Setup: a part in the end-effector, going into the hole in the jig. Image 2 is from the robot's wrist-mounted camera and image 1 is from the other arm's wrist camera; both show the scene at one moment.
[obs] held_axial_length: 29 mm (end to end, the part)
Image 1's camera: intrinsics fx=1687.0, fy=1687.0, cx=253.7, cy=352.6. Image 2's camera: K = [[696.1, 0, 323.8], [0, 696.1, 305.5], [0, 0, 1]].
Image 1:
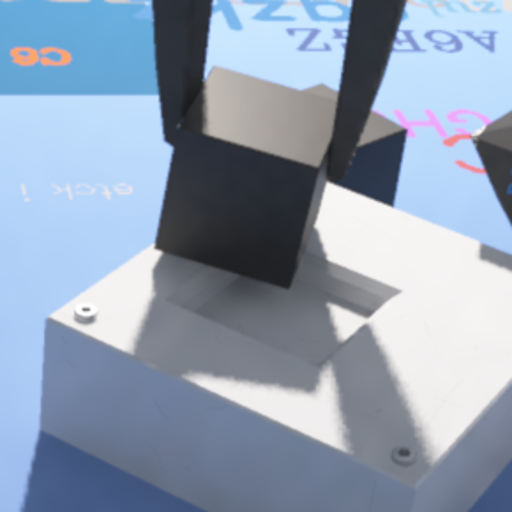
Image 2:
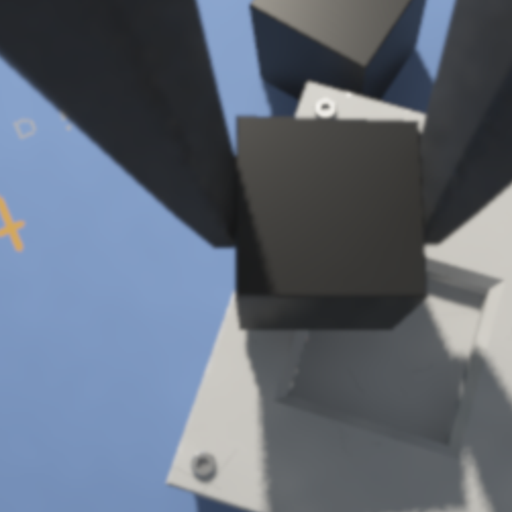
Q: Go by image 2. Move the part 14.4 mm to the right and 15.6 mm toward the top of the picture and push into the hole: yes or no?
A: No. That move goes the wrong way. Swing the part's upper end 5.1° to the left, pivoting on its leading end. Roll it 18.4° clockwise, as seen from its upper end. Shift the part 14.4 mm to the right and 15.6 mm toward the bottom of the picture. Then push it straight in.
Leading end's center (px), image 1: (237, 234)
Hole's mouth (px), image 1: (286, 295)
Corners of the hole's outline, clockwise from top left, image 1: (178, 299), (260, 237), (391, 291), (315, 359)
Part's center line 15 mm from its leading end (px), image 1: (251, 174)
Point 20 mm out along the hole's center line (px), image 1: (299, 208)
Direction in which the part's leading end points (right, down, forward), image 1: [-0.19, 0.78, 0.60]
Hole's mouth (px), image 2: (391, 339)
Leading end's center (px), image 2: (315, 257)
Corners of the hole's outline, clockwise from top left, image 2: (336, 240), (492, 286), (450, 445), (287, 393)
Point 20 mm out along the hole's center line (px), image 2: (403, 316)
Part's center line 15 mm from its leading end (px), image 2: (322, 232)
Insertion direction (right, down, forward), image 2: [0.00, 0.23, 0.97]
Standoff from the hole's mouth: 1.8 mm
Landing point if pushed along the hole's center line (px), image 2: (315, 259)
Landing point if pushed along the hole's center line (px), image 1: (236, 242)
